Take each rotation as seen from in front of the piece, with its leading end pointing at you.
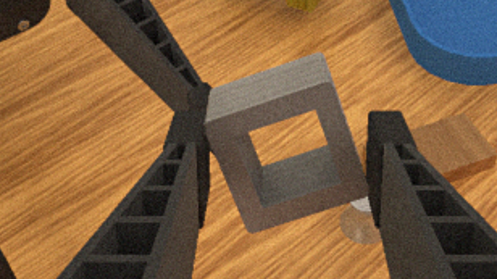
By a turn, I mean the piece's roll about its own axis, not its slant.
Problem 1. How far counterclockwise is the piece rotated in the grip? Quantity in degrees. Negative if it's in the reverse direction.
-20
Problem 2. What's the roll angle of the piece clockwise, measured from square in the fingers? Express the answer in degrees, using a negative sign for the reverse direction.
20
